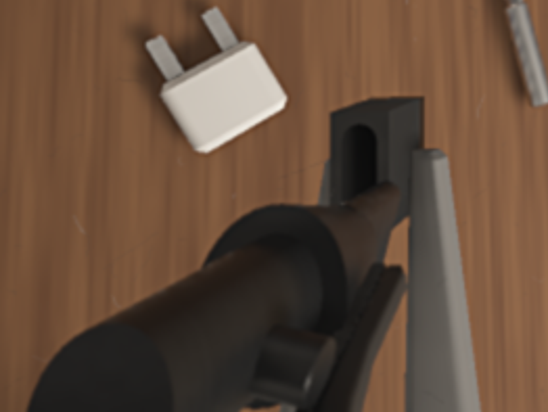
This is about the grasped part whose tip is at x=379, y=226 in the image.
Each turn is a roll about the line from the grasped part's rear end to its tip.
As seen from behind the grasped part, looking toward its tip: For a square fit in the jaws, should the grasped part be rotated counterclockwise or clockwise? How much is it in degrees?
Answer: counterclockwise, 14°

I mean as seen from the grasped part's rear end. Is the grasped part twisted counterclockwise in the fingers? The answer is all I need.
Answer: no

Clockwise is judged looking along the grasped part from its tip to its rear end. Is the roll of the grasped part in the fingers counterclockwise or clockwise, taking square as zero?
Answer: counterclockwise

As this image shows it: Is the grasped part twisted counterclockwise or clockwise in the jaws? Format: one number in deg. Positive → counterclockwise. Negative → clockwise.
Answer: -14
